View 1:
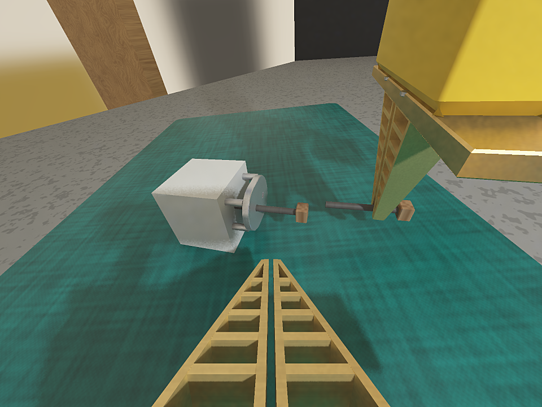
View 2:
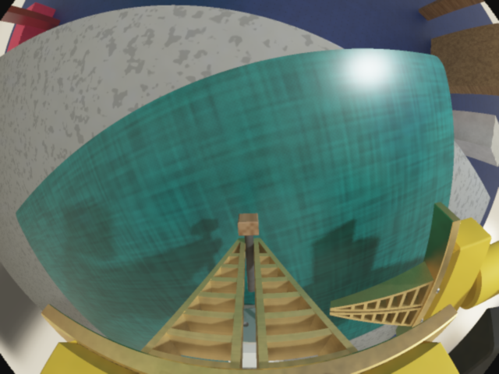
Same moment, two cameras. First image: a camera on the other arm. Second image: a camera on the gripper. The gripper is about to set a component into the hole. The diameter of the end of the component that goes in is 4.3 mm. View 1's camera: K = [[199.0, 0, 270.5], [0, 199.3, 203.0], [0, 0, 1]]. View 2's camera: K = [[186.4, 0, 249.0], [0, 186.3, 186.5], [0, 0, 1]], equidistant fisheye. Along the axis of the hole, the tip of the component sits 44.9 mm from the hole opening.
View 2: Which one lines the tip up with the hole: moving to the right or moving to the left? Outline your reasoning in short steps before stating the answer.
Tip at x=251, y=289, hole at x=245, y=324
Gap along the axis ≈ 44.9 mm
Pushed straight in, it lands at x=251, y=324
Its miss has a component of 5.4 px to the right
Scale that way ≈ 1.32 px/mm
Offset = 5.4 / 1.32 = 4.1 mm
So: Left
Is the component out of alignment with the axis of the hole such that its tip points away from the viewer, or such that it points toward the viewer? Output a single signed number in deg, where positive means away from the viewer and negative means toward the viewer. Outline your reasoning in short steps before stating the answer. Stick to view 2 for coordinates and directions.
Tip at x=251, y=289
50 mm back along its center line: x=248, y=218
If it were straight, that would be at x=252, y=218
The difference has a component of 0.5 px away from the viewer
At about 1.05 px/mm, that's 0.5 / 1.05 = 0.5 mm
Its back end leans asin(0.5 / 50) = 1° that way, so its tip points toward the viewer
So: -1
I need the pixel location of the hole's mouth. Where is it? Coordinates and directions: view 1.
x=262, y=195
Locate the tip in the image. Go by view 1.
x=325, y=204
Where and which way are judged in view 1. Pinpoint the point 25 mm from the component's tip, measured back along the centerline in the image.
x=365, y=207
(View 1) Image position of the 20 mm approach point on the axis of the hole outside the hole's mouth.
x=289, y=197
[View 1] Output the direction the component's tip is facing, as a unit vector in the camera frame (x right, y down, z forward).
[-0.97, -0.08, 0.22]
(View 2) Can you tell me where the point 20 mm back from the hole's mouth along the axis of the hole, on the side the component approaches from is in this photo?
x=245, y=311
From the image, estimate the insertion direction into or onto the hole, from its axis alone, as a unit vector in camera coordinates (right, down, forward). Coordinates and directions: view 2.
[0.00, 0.95, 0.33]
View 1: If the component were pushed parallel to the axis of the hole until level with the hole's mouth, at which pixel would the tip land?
x=261, y=198
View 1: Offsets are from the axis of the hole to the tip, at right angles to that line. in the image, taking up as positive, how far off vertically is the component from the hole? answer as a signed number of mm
-2.7 mm
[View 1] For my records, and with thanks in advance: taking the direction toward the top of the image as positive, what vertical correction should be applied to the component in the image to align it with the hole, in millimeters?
+2.7 mm
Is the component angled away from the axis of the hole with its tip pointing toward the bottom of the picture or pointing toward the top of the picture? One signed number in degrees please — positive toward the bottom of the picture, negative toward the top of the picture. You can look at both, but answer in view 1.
1
